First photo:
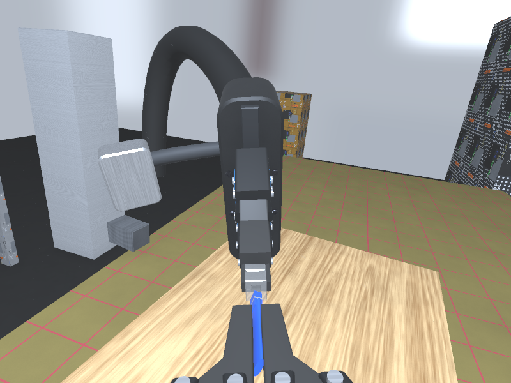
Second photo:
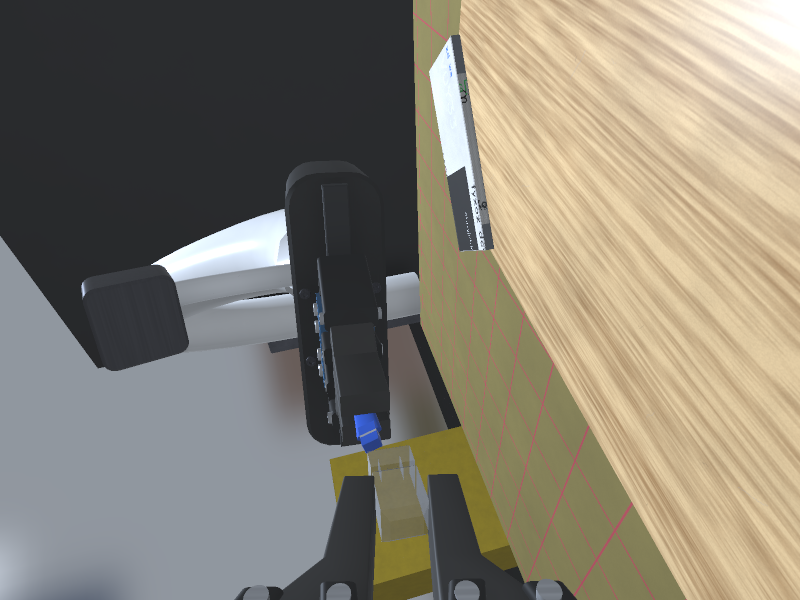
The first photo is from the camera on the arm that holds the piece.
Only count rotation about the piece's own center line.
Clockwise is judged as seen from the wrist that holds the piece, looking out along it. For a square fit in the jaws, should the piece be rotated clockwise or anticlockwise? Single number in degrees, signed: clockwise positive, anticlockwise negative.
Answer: -21

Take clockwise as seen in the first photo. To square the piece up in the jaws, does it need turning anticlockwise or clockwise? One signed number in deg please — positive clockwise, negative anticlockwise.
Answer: -21

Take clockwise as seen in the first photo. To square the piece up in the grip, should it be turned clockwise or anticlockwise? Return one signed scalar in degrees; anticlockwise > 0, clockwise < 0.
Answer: +21

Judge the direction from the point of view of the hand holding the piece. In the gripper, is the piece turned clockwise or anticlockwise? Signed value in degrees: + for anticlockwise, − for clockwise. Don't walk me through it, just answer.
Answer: -21
